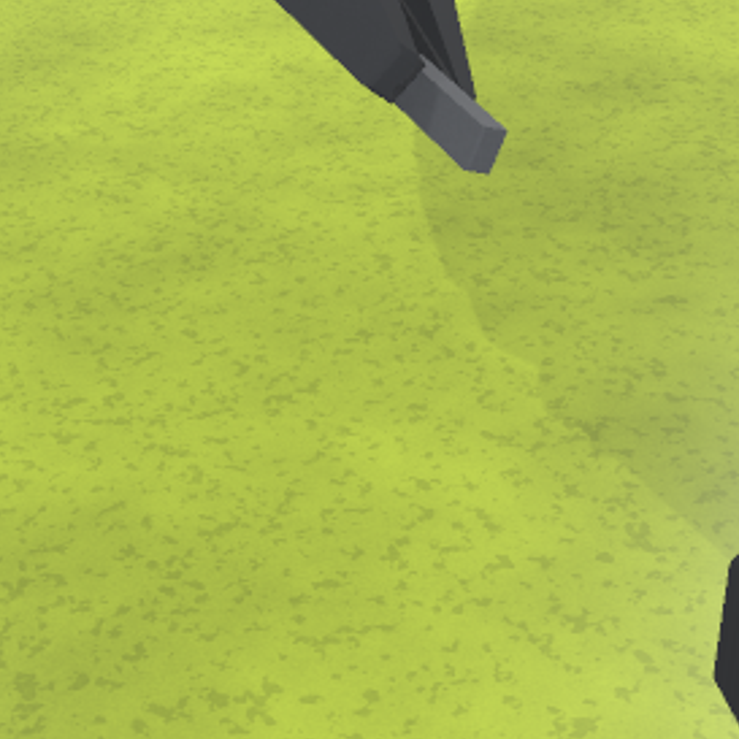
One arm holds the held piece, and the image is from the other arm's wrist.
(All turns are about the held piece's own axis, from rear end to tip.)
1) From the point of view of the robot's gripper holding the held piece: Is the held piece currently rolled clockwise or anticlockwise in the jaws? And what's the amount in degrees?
clockwise, 19°
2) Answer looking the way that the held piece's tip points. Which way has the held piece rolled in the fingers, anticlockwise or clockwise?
clockwise
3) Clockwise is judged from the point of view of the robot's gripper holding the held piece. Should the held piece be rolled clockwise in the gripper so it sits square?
no
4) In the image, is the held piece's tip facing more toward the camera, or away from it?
toward
